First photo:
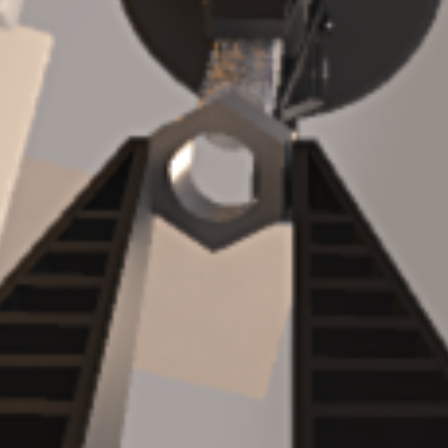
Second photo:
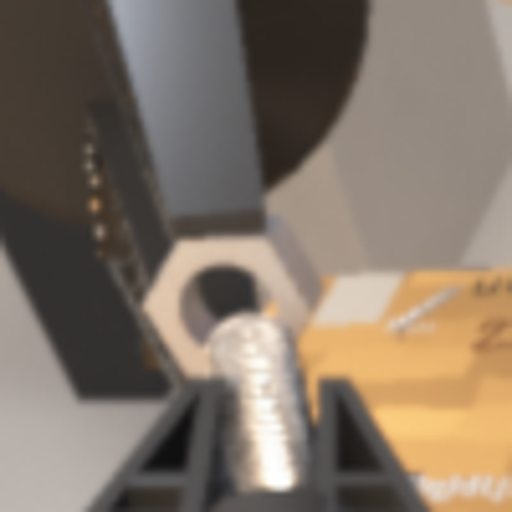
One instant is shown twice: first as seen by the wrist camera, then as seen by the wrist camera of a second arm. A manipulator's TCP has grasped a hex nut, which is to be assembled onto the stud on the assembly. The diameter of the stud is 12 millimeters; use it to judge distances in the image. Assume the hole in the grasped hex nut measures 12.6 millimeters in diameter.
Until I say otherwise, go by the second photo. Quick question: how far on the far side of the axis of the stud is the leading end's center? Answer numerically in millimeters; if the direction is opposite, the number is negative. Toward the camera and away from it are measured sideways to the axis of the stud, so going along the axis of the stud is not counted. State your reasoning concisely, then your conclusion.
The second photo: leading end at (227, 311), stud at (252, 355)
The first photo: leading end at (230, 164), stud at (233, 118)
Let g be the gap along the axis, d the offset away from the second photo's camera, and s the offset to the right in the second photo
s ≈ -2.6 mm
In the second photo it looks 5.9 mm out along the axis: 0.48 g - 0.88 d - 0.01 s = 5.9
In the first photo it looks 1.0 mm across the axis (right is positive): -0.99 d - 0.15 s = 1.0
Solving: g = 11.1 mm, d = -0.6 mm
=> -0.6
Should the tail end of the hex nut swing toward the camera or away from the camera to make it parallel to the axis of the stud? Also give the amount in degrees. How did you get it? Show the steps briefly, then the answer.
Leading end at (227, 311)
10 mm back along its center line: (242, 284)
If it were straight, that would be at (224, 276)
The difference has a component of 8.9 px away from the camera
At about 6.89 px/mm, that's 8.9 / 6.89 = 1.3 mm
Its tail end leans asin(1.3 / 10) = 7° that way, so its leading end points toward the camera
=> Toward, 7 degrees
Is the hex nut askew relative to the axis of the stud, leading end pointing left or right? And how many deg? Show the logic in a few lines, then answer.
Leading end at (227, 311)
10 mm back along its center line: (242, 284)
If it were straight, that would be at (224, 276)
The difference has a component of 17.7 px right
At about 7.61 px/mm, that's 17.7 / 7.61 = 2.3 mm
Its tail end leans asin(2.3 / 10) = 13° that way, so its leading end points left
=> Left, 13 degrees
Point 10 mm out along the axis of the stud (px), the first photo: (227, 144)
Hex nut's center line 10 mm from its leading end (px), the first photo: (215, 177)
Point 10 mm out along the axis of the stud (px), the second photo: (248, 317)
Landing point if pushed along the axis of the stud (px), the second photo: (231, 353)
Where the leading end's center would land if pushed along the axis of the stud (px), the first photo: (236, 133)
